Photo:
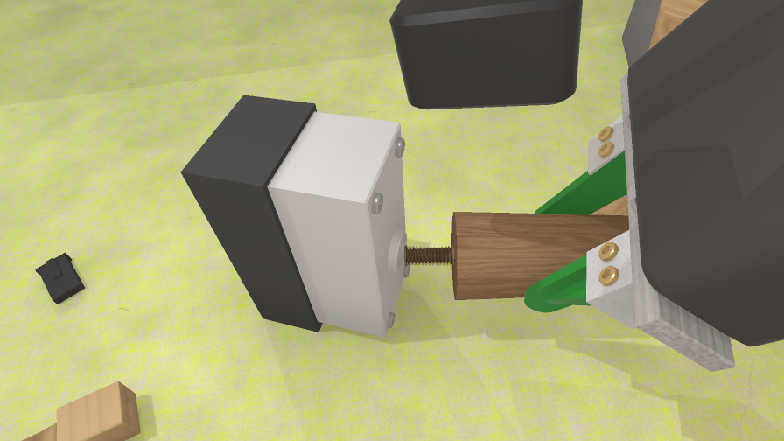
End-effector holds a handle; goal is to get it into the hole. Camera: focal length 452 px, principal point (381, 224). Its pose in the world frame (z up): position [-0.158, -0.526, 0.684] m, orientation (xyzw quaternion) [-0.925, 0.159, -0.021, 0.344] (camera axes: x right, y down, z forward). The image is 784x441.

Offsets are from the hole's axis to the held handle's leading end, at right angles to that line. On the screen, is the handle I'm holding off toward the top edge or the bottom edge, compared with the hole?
bottom

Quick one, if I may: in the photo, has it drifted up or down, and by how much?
Down, 1 mm

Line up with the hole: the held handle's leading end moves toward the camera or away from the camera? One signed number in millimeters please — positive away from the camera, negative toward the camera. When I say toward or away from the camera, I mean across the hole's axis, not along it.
-2

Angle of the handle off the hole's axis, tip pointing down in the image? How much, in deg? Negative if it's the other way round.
+11

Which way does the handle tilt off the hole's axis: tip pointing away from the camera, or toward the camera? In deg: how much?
7° toward

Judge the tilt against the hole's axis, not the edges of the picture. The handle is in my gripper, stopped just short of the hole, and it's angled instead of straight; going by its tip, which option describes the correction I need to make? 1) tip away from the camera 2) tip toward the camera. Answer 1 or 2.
1

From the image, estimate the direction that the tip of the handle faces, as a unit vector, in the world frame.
[-0.93, 0.36, -0.01]

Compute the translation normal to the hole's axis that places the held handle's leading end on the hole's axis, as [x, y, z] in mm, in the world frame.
[0.0, -0.1, 2.3]

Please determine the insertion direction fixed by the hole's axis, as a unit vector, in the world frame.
[-0.82, 0.57, 0.00]

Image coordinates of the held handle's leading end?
(404, 255)

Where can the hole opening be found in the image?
(401, 251)

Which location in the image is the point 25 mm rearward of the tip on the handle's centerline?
(473, 255)

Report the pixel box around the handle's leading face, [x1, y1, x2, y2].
[404, 245, 405, 266]

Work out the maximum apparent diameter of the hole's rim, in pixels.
25

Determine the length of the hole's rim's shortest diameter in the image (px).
5

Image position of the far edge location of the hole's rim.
(404, 252)

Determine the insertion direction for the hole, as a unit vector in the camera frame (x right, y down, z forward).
[-0.96, -0.17, 0.24]

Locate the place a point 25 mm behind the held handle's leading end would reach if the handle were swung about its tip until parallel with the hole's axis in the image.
(472, 269)

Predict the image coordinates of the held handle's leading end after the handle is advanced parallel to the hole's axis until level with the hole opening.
(402, 255)
